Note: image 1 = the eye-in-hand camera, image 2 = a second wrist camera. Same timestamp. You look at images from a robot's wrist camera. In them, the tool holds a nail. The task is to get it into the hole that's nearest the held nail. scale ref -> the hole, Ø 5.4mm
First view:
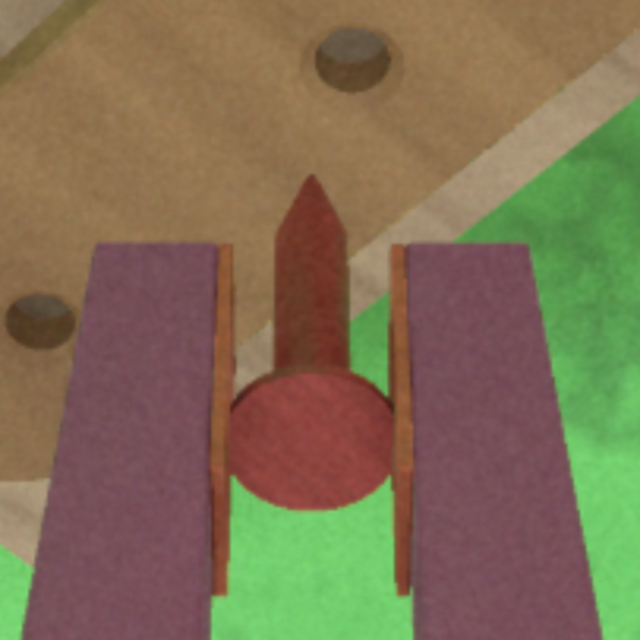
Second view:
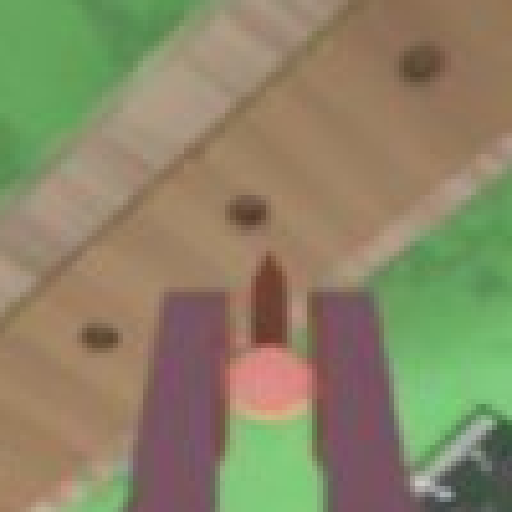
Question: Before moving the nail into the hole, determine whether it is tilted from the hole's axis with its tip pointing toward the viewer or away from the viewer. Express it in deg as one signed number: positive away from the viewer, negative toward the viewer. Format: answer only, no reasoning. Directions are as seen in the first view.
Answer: 0
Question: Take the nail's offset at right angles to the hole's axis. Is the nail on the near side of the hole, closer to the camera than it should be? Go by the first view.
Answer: No
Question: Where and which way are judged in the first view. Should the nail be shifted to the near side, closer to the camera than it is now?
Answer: Yes
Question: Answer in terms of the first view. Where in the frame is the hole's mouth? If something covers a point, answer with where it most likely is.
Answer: (352, 68)
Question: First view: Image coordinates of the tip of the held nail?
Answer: (311, 178)
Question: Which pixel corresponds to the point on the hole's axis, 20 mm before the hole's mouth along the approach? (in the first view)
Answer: (356, 233)
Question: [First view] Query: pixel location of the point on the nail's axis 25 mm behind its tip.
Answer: (311, 413)
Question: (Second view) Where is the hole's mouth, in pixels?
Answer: (249, 213)
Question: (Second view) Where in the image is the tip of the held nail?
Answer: (269, 253)
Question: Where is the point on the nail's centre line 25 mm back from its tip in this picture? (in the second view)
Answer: (269, 367)
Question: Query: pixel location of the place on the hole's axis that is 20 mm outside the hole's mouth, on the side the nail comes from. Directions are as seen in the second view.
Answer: (247, 294)
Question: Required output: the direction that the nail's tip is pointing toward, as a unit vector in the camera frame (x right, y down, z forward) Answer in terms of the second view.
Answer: [0.00, -0.63, 0.78]
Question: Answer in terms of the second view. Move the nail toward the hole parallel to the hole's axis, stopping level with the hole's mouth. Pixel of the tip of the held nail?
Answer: (269, 206)
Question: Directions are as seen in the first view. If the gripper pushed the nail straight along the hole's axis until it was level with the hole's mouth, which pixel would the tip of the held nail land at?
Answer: (311, 82)
